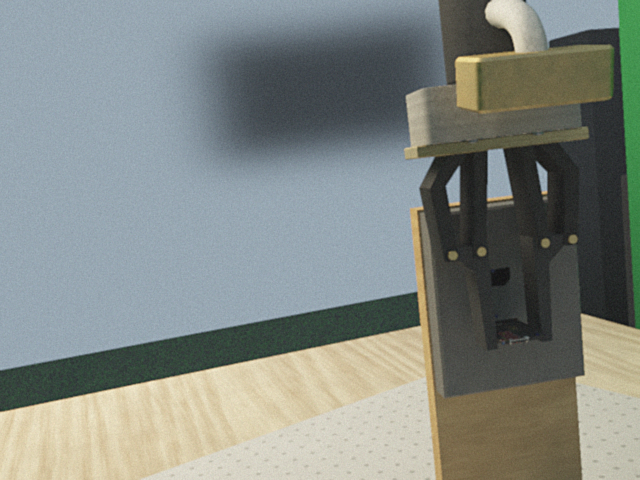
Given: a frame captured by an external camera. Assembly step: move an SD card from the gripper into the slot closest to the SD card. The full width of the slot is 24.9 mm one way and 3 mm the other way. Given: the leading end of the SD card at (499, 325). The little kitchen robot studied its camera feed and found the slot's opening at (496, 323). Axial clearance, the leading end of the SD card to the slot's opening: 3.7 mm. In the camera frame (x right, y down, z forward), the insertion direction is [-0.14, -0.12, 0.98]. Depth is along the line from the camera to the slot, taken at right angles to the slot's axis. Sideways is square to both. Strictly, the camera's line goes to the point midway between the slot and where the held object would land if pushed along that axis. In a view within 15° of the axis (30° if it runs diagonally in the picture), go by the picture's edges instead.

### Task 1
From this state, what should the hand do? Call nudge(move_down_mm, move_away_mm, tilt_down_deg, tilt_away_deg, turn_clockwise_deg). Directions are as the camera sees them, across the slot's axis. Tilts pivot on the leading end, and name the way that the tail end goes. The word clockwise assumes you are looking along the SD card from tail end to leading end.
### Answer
nudge(0.0, -0.2, 0, 0, 0)
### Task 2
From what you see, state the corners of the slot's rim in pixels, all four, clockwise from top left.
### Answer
(475, 324), (517, 317), (518, 323), (475, 329)
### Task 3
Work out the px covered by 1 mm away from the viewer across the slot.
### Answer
1.7
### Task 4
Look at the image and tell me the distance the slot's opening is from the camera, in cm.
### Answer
41.6 cm
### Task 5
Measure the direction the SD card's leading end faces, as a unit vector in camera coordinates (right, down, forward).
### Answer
[-0.14, -0.11, 0.98]
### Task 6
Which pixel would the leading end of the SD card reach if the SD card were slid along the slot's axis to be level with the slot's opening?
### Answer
(497, 323)
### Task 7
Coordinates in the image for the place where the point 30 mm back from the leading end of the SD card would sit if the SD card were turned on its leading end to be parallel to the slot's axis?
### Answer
(522, 338)
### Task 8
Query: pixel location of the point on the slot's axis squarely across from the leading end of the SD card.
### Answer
(499, 325)
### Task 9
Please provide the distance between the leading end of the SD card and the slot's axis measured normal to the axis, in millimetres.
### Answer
0.2 mm
